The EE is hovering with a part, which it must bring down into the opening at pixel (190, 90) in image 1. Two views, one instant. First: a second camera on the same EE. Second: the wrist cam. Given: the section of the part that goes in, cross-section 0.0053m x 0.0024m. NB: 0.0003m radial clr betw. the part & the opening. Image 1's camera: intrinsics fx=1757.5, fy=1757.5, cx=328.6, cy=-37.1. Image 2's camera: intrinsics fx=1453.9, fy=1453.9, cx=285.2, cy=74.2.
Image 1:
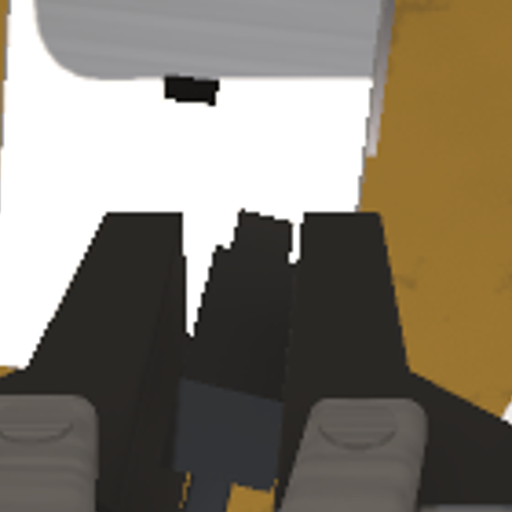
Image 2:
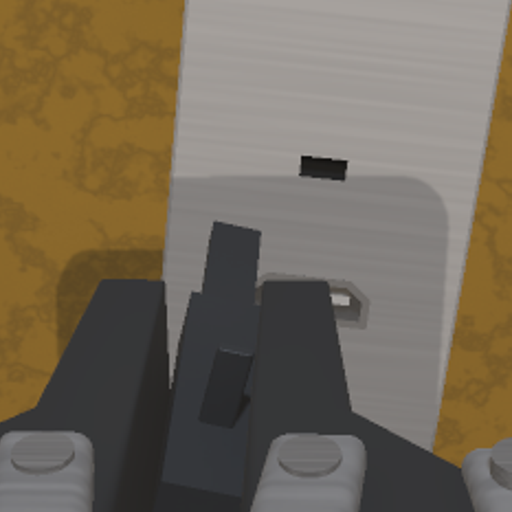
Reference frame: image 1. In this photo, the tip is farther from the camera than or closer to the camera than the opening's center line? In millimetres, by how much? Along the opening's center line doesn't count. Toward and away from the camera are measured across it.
1.6 mm farther

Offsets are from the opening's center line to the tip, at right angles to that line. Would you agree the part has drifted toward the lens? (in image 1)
No

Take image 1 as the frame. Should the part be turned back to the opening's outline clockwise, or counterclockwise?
counterclockwise

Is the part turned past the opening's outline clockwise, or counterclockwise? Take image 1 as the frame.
clockwise

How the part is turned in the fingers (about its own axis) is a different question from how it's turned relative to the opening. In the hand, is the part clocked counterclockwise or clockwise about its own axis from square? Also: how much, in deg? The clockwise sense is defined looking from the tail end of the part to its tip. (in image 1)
14 deg clockwise

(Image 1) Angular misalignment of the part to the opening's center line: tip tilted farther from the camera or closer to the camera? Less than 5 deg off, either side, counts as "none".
Farther

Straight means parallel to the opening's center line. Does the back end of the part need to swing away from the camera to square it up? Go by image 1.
Yes

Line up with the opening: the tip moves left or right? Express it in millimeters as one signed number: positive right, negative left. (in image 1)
-9.8

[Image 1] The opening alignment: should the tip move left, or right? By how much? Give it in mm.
9.8 mm left
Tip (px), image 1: x=264, y=226
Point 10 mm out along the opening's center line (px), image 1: x=179, y=128
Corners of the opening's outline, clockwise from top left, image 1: x=163, y=74, x=219, y=80, x=217, y=106, x=161, y=99
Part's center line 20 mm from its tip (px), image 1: x=248, y=312
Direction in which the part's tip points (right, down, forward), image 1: [0.03, -0.20, 0.98]
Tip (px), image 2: x=235, y=234
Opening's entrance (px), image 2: x=323, y=168
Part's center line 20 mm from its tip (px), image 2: x=220, y=353
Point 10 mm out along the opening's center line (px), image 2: x=322, y=205
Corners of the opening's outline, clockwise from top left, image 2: x=301, y=155, x=348, y=160, x=345, y=181, x=299, y=176
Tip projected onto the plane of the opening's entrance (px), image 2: x=248, y=141
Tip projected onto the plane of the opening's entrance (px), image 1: x=280, y=123
